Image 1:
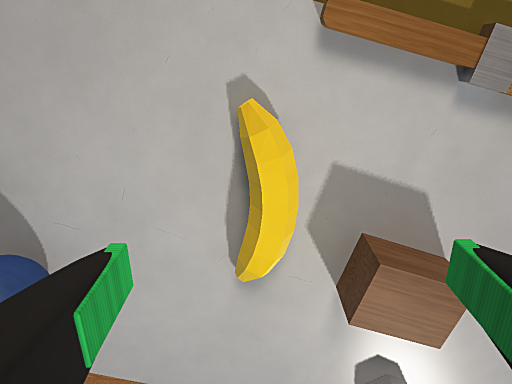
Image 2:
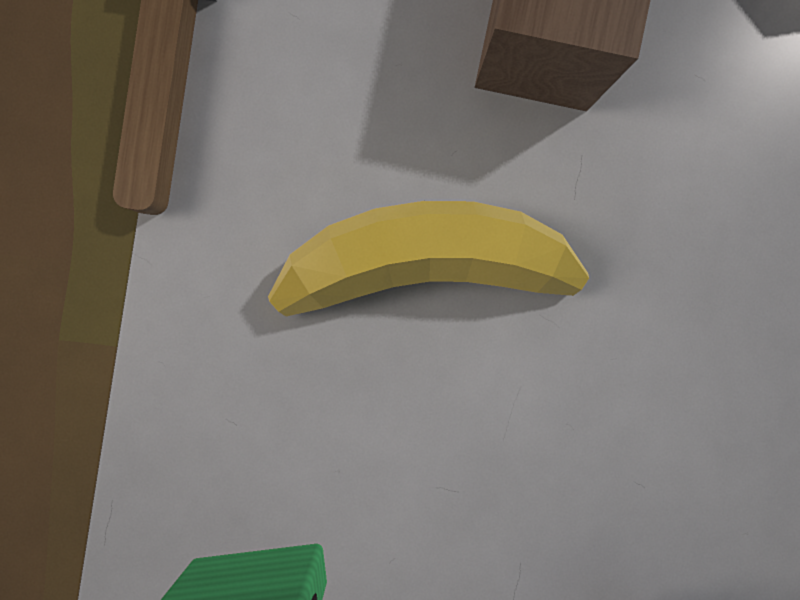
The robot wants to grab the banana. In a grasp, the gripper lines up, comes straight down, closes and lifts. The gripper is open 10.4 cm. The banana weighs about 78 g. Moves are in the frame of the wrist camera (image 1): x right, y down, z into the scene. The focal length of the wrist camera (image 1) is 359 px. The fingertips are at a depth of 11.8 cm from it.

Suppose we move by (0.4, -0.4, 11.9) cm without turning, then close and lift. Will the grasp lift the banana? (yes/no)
no

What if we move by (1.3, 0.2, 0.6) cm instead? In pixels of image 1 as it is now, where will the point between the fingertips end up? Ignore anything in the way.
(326, 266)

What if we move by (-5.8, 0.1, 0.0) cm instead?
(113, 266)

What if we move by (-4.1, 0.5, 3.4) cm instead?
(184, 258)

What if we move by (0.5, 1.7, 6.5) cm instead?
(286, 269)

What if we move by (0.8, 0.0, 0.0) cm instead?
(313, 262)

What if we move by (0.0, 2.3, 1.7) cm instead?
(285, 315)

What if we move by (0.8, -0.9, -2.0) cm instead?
(324, 243)
